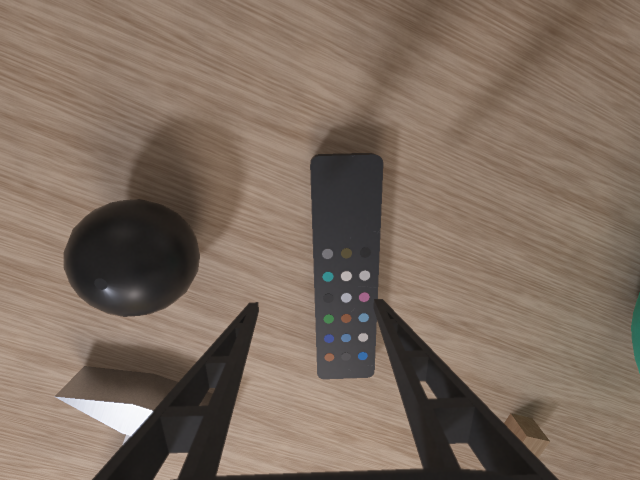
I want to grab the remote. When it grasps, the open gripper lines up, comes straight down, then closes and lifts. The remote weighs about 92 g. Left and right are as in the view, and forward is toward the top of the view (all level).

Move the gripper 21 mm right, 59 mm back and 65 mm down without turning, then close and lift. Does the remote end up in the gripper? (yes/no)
yes

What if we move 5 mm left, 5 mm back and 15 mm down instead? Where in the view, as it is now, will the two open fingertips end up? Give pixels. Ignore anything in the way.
[254, 299] and [358, 296]

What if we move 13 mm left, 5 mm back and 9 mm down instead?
[236, 305] and [344, 302]

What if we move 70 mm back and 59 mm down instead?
[278, 347] and [352, 345]

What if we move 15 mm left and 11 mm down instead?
[232, 295] and [340, 292]
